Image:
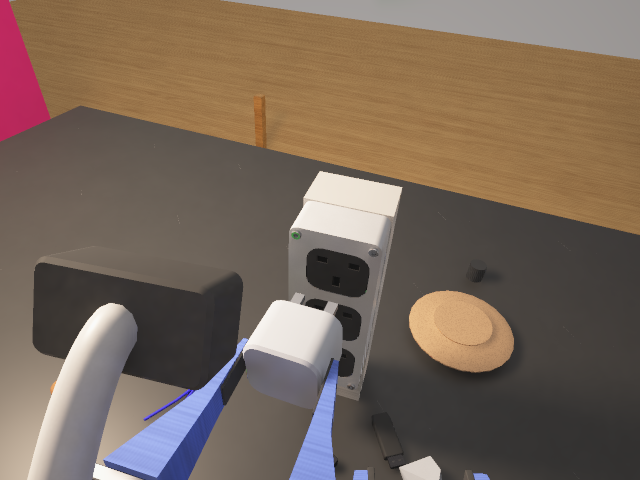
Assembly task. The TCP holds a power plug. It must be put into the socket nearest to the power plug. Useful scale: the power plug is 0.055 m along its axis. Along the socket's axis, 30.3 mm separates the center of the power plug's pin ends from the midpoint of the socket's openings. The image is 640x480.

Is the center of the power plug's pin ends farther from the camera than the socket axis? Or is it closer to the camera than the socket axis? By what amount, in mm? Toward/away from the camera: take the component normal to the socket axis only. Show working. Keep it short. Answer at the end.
Leading end at [317, 310], socket at [336, 273]
Gap along the axis ≈ 30.3 mm
Pushed straight in, it lands at [329, 279]
Its miss has a component of 7.4 px farther from the camera
Scale that way ≈ 1.04 px/mm
Offset = 7.4 / 1.04 = 7.1 mm
So: Farther, 7.1 mm
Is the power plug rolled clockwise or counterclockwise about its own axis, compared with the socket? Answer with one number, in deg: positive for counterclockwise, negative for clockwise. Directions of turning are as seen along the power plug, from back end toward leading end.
+3
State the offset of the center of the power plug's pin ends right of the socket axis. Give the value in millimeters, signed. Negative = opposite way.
-3.0
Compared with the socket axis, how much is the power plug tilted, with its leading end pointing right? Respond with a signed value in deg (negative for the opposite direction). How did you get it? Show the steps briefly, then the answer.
Leading end at [317, 310]
50 mm back along its center line: [284, 372]
If it were straight, that would be at [290, 374]
The difference has a component of 6.4 px left
At about 1.81 px/mm, that's 6.4 / 1.81 = 3.5 mm
Its back end leans asin(3.5 / 50) = 4° that way, so its leading end points right
So: +4
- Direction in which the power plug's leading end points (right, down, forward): [0.36, -0.57, 0.74]
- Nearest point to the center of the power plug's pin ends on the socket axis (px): [324, 305]
